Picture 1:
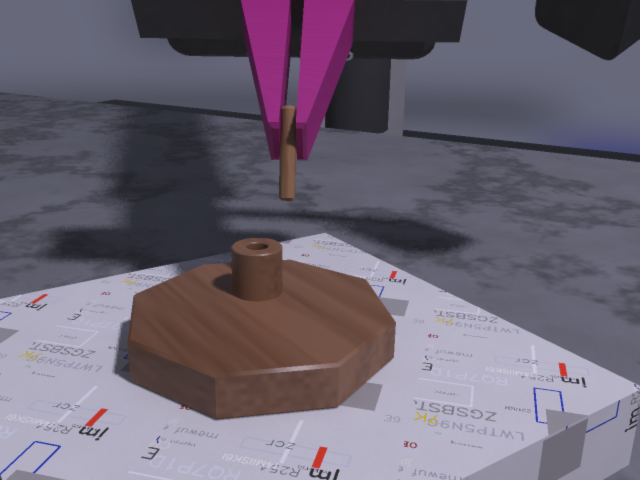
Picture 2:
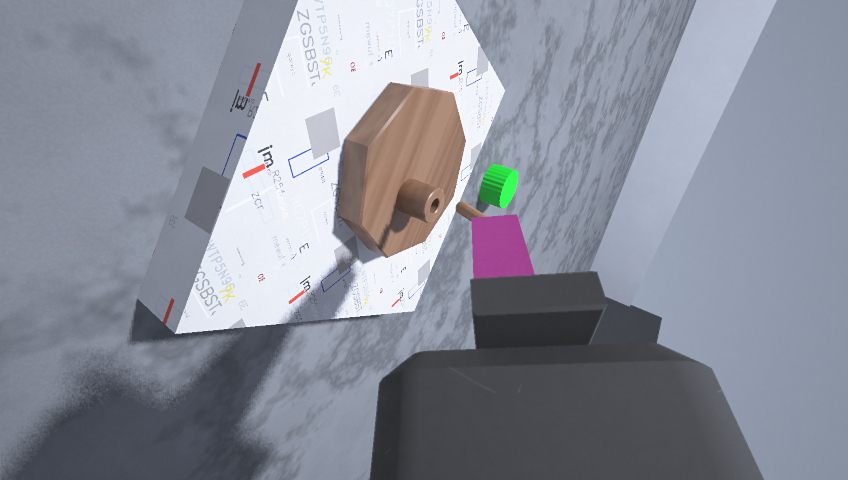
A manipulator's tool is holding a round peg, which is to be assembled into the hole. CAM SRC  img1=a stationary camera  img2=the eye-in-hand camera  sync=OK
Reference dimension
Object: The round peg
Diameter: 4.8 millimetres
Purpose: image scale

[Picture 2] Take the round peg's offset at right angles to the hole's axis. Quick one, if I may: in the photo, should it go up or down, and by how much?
Down, 4 mm
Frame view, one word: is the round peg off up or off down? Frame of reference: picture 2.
up
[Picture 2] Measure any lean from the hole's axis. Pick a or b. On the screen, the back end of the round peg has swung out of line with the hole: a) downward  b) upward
a
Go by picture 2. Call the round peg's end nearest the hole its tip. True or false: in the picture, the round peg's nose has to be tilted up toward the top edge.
False
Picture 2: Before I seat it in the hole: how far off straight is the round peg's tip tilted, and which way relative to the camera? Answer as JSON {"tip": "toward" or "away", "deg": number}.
{"tip": "away", "deg": 9.0}
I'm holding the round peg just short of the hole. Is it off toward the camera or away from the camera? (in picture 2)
It's off toward the camera.
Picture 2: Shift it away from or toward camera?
Away
